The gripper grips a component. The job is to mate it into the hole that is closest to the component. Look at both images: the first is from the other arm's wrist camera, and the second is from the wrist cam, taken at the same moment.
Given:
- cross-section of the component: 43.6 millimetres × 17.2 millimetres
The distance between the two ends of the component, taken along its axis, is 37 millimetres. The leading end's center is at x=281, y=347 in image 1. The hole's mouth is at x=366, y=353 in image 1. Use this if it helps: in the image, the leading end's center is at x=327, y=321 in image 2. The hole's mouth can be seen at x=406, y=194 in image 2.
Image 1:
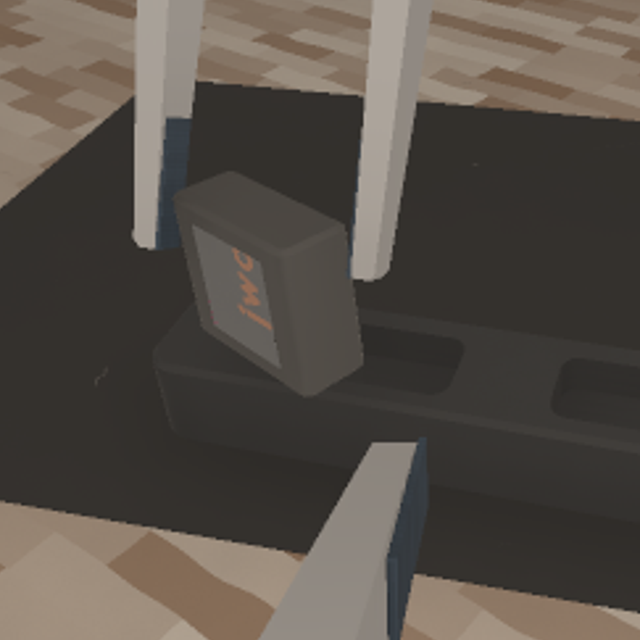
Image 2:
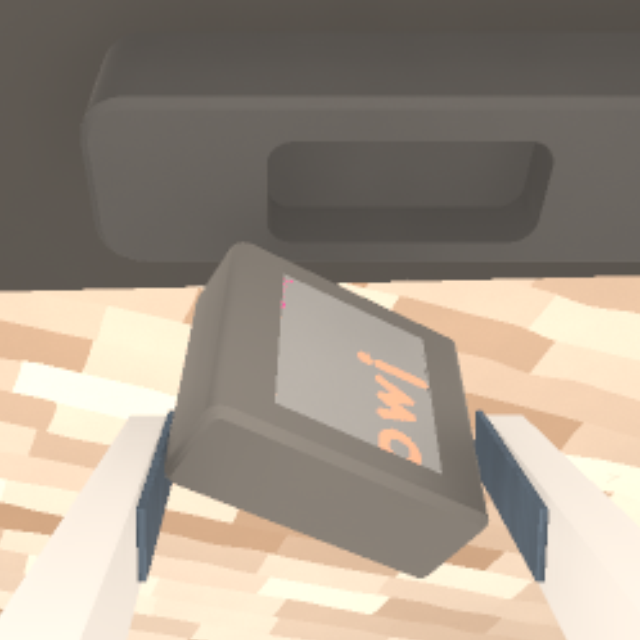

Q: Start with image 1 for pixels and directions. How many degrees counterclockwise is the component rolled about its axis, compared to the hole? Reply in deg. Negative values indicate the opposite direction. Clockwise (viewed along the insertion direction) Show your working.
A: Across its leading end, its midline runs from x=254, y=362 to x=306, y=333
Matched to the hole, that would run from x=267, y=366 to x=294, y=329
So it's rolled about 29° clockwise
Answer: -29
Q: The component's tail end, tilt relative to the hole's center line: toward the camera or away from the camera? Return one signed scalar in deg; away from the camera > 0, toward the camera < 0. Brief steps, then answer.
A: Leading end at x=281, y=347
30 mm back along its center line: x=260, y=236
If it were straight, that would be at x=262, y=242
The difference has a component of 6.7 px away from the camera
At about 2.5 px/mm, that's 6.7 / 2.5 = 2.7 mm
Its tail end leans asin(2.7 / 30) = 5° that way, so its leading end points toward the camera
Answer: +5
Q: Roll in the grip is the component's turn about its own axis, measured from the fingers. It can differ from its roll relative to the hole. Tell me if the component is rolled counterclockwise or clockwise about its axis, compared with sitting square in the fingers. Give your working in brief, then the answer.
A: Across its leading end, its midline runs from x=254, y=362 to x=306, y=333
Square in the fingers, that would run from x=267, y=366 to x=294, y=329
So it's rolled about 29° clockwise
Answer: clockwise
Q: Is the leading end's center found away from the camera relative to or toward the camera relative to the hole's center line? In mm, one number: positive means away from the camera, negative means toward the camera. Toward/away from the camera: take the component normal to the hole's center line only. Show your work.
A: Image 1: leading end at x=281, y=347, hole at x=366, y=353
Image 2: leading end at x=327, y=321, hole at x=406, y=194
Let g be the gap along the axis, d the offset away from image 1's camera, and s the offset to the right in image 1
s ≈ -20.0 mm
In image 1 it looks 4.1 mm out along the axis: 0.76 g + 0.65 d + 0.03 s = 4.1
In image 2 it looks 18.5 mm out along the axis: 0.61 g - 0.77 d - 0.18 s = 18.5
Solving: g = 13.6 mm, d = -8.6 mm
Answer: -8.6
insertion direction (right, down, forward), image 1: [0.00, 0.84, 0.55]
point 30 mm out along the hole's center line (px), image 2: x=432, y=318
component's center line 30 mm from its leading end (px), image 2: x=327, y=460
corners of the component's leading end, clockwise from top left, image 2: x=241, y=241, x=451, y=341, x=402, y=392, x=201, y=301
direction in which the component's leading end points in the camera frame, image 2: [0.05, -0.57, 0.82]
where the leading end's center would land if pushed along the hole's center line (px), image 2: x=323, y=268
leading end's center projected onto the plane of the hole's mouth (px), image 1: x=288, y=390
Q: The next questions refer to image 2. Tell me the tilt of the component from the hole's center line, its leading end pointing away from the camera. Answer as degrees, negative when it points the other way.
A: +5
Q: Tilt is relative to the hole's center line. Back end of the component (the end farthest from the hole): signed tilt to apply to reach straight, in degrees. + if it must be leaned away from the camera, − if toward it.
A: 5°
